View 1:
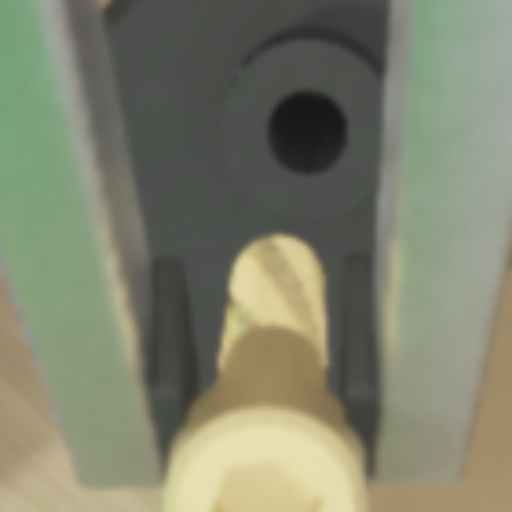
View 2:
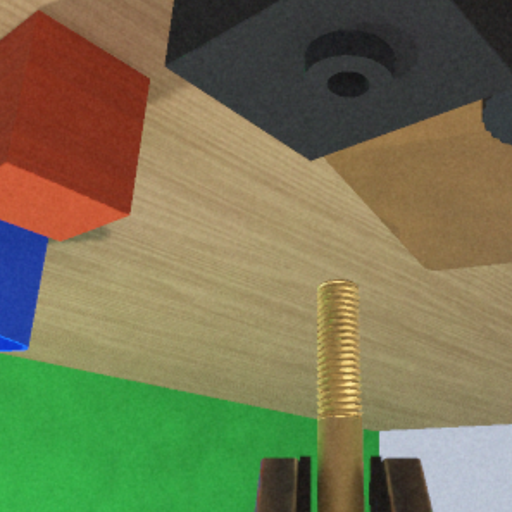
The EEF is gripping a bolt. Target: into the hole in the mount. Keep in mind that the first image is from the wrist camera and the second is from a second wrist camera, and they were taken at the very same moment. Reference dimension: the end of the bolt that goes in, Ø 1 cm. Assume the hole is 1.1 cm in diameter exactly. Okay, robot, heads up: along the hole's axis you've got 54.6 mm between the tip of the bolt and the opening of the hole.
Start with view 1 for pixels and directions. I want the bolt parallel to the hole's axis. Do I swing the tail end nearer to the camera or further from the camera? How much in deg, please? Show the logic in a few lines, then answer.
If it were straight, the bolt would be seen about 21° from end-on
It's seen about 16° from end-on
Its tail end leans 21 - 16 = 5° nearer to the camera, so its tip points further from the camera
So: 5° further
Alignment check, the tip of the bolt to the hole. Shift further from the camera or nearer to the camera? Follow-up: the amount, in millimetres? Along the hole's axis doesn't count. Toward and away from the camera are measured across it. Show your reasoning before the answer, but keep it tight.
View 1: tip at (278, 280), hole at (307, 132)
View 2: tip at (337, 287), hole at (348, 84)
Let g be the gap along the axis, d the offset away from view 1's camera, and s the offset to the right in view 1
s ≈ -0.1 mm
In view 1 it looks 15.0 mm out along the axis: 0.28 g + 0.96 d = 15.0
In view 2 it looks 44.5 mm out along the axis: 0.82 g + 0.56 d + 0.13 s = 44.5
Solving: g = 54.5 mm, d = -0.3 mm
So: 0.3 mm further
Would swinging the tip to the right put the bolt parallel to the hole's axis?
Yes
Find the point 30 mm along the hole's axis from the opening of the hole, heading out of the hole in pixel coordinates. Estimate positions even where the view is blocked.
(293, 207)
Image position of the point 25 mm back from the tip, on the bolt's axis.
(274, 355)
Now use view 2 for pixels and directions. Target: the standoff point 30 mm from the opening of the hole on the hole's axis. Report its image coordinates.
(342, 191)
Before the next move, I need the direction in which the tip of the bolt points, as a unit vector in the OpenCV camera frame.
[0.00, -0.93, 0.37]
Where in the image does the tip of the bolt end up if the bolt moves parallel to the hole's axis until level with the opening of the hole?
(348, 84)
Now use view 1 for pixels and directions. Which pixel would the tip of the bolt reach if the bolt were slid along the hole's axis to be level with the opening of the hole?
(307, 130)
